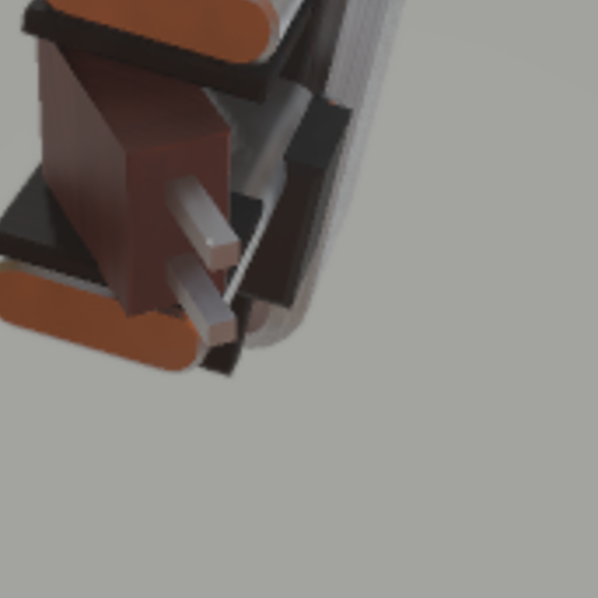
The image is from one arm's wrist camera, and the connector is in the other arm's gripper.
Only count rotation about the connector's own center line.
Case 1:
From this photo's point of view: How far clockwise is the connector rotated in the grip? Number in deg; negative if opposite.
-13
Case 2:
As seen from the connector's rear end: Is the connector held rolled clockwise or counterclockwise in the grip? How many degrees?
13 degrees clockwise
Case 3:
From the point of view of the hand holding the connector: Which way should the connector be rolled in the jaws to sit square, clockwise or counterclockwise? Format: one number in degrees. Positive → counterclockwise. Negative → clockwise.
13
